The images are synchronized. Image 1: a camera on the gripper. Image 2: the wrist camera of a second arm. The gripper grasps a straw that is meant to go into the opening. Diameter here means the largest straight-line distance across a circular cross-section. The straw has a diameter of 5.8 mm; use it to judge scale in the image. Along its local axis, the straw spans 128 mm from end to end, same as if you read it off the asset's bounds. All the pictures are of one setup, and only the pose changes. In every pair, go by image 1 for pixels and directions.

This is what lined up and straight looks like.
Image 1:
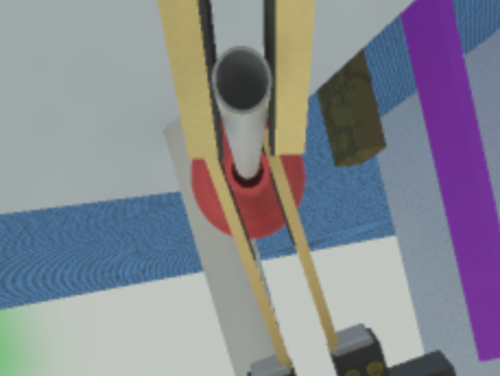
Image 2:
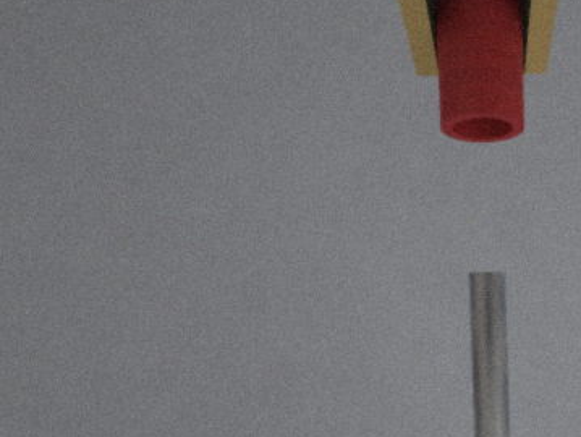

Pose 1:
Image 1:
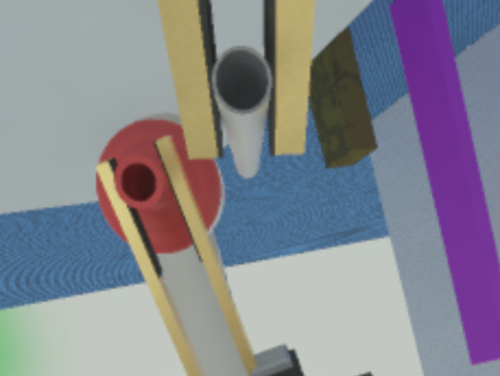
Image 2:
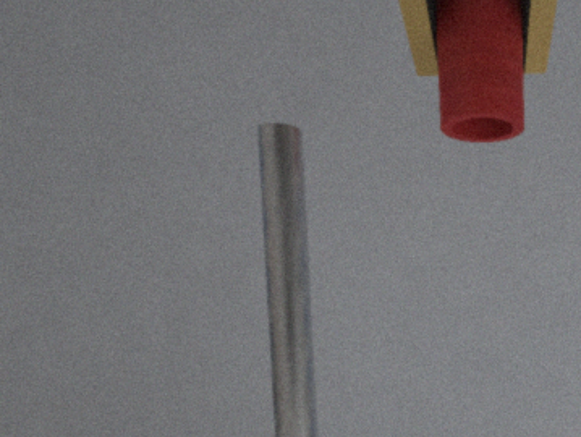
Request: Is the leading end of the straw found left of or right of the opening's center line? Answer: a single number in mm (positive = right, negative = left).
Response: +29

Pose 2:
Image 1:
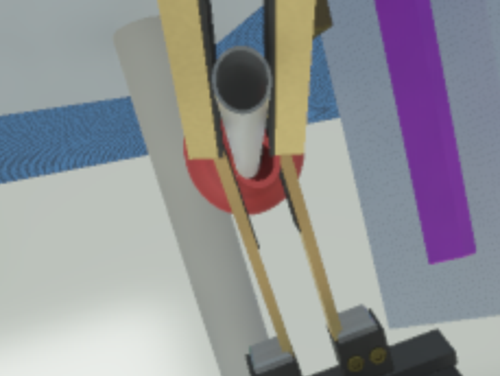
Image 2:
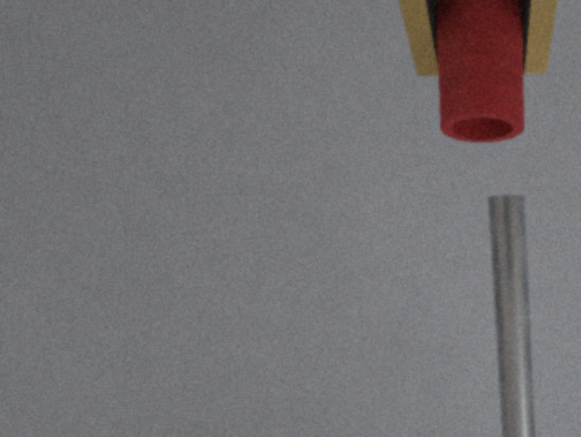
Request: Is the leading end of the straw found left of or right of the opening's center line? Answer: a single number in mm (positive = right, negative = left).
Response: -4

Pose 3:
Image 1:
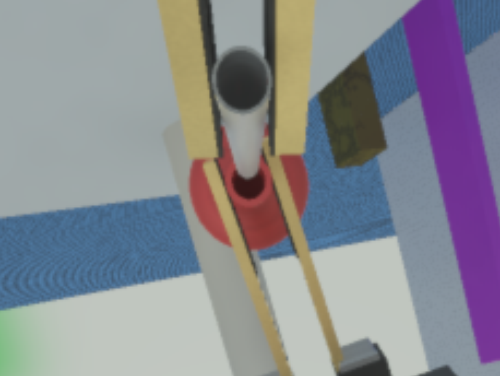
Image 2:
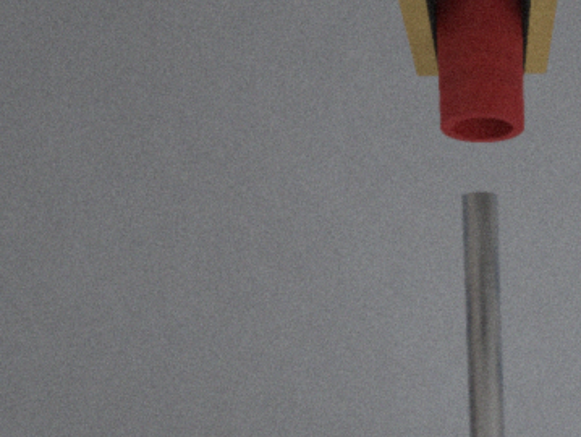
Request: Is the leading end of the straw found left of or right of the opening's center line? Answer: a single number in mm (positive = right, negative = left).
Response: 0

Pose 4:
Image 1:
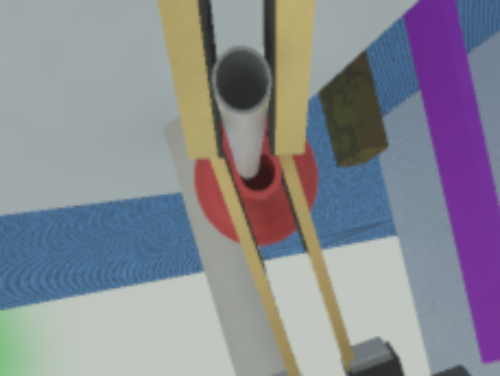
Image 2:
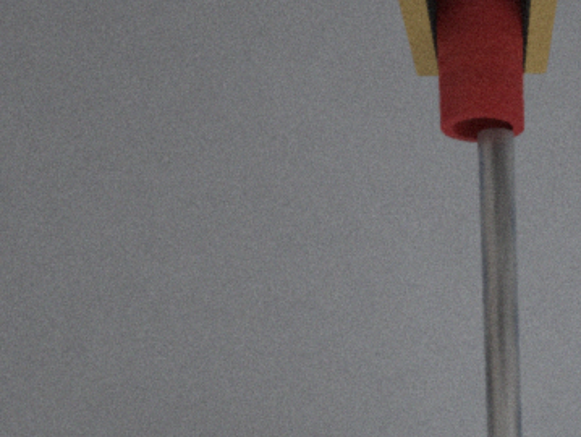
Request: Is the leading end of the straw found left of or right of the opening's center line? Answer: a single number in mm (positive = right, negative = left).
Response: -3
